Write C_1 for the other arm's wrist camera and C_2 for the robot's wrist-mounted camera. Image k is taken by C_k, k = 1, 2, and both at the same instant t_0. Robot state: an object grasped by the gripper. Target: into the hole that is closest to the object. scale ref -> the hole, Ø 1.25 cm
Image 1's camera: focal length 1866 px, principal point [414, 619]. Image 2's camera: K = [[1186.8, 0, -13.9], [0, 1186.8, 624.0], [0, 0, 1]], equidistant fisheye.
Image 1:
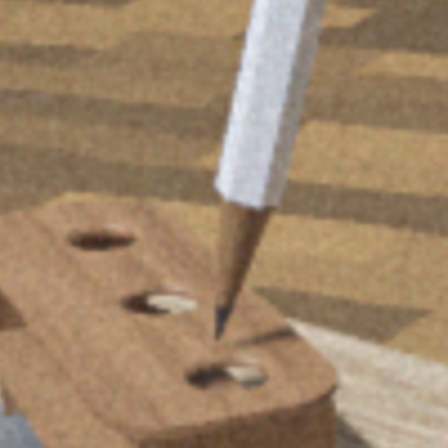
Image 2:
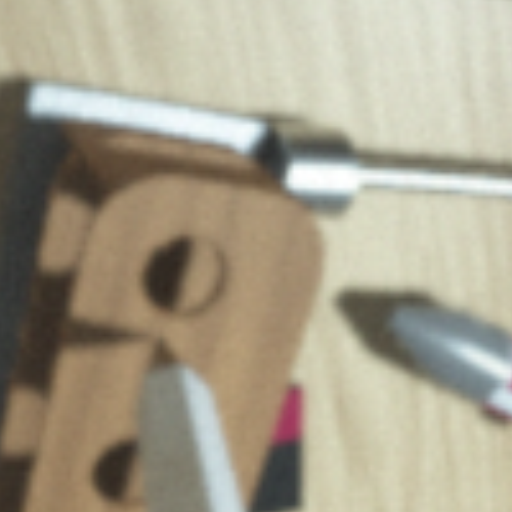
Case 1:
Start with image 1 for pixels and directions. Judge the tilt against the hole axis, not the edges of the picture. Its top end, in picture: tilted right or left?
right
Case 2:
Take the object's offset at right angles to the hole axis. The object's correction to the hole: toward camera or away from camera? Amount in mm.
Toward camera, 10 mm.
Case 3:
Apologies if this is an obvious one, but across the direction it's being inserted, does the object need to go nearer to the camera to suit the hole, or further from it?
nearer
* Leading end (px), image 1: [217, 338]
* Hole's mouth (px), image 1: [228, 373]
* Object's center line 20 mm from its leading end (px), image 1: [243, 217]
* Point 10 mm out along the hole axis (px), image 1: [224, 311]
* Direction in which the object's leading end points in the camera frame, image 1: [-0.25, 0.85, 0.47]
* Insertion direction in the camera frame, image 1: [0.01, 0.86, 0.52]
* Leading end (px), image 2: [160, 341]
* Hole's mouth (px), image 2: [183, 278]
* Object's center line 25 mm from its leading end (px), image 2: [172, 402]
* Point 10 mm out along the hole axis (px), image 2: [205, 305]
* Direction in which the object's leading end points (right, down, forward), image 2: [0.07, -0.53, 0.84]
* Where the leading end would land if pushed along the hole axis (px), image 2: [156, 336]
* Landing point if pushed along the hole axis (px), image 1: [218, 348]
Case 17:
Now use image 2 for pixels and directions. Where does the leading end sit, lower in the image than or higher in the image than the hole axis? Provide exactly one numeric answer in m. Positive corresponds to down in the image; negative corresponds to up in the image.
0.009
